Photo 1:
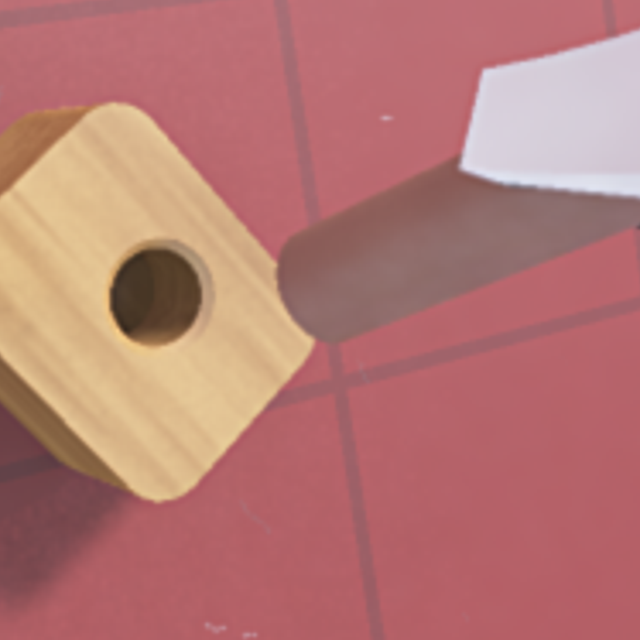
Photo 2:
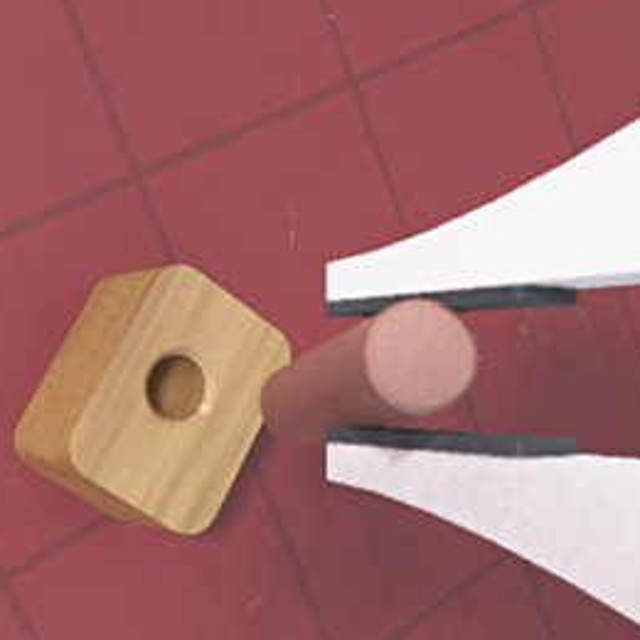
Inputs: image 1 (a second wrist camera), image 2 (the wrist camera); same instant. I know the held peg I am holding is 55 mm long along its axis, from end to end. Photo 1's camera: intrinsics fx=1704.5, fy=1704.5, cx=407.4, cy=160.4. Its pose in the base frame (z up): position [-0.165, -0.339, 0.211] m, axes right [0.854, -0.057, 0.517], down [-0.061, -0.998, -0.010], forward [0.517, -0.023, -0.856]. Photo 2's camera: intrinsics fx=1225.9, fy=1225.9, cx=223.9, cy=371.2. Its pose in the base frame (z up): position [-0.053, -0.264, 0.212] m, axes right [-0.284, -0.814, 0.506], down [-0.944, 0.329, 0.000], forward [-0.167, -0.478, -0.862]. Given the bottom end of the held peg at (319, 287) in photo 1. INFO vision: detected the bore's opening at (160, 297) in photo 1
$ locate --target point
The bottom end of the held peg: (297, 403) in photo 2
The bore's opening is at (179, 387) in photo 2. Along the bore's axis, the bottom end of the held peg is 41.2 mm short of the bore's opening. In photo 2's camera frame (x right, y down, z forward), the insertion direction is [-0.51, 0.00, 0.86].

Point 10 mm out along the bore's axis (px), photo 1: (195, 303)
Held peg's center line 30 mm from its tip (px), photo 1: (540, 190)
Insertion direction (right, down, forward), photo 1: [-0.52, 0.01, 0.86]
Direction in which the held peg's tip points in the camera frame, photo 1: [-0.65, 0.32, 0.69]
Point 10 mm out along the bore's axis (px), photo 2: (208, 388)
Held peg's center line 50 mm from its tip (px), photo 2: (406, 362)
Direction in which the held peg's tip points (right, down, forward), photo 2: [-0.16, 0.11, 0.98]
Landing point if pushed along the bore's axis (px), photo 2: (163, 398)
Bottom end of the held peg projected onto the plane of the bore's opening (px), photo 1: (152, 268)

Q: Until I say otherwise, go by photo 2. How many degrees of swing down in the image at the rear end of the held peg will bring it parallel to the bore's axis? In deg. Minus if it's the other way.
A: 6

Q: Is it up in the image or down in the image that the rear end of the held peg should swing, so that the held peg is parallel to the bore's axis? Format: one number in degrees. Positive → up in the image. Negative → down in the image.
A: -6

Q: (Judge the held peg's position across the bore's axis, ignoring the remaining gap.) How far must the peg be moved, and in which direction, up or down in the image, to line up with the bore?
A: 1.9 mm up

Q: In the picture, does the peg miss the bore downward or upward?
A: It misses downward in the picture.

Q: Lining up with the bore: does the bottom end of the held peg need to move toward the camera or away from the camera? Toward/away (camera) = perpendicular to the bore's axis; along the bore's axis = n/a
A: Away

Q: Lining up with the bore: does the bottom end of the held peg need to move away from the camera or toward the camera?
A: Away

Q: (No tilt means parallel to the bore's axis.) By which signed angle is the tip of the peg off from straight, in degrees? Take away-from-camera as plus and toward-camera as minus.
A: +21°

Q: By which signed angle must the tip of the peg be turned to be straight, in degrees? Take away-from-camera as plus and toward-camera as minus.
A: -21°

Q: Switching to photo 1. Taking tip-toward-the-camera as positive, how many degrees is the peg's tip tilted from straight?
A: 9 degrees
